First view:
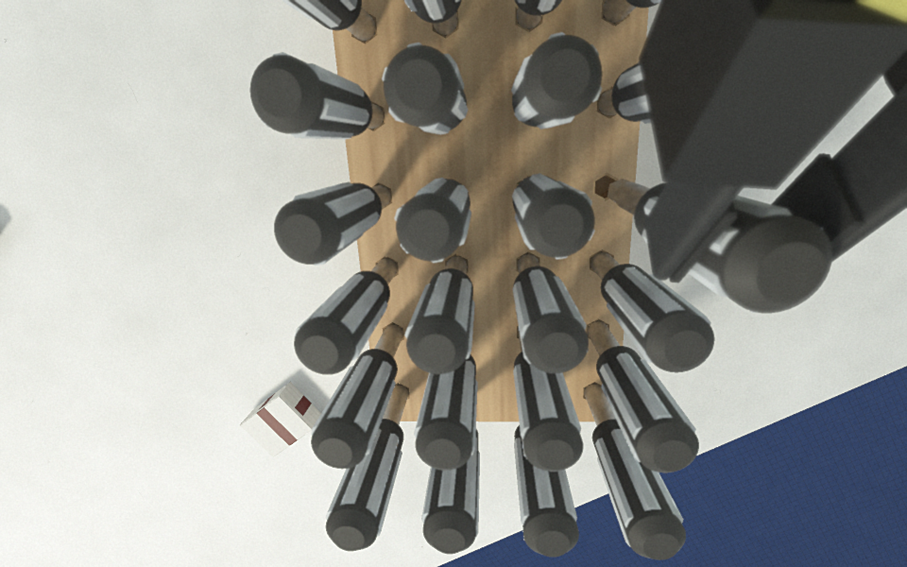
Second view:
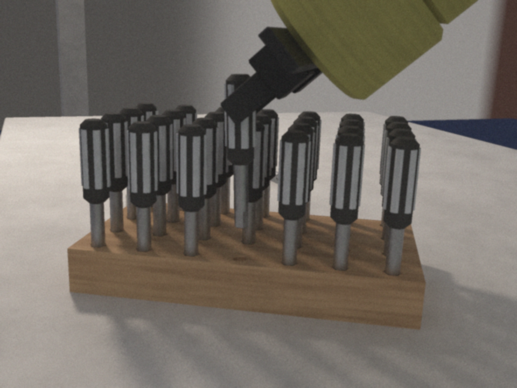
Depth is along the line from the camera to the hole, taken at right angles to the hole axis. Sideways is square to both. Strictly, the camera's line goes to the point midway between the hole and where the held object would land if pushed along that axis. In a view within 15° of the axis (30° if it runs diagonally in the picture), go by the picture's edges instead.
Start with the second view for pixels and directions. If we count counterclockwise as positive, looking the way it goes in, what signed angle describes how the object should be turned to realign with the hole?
6°
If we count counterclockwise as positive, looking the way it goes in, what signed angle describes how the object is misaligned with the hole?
-6°
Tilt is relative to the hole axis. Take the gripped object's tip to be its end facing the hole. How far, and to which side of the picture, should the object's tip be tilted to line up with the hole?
2° to the left
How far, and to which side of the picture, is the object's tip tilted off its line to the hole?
2° to the right
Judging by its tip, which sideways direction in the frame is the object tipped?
Right
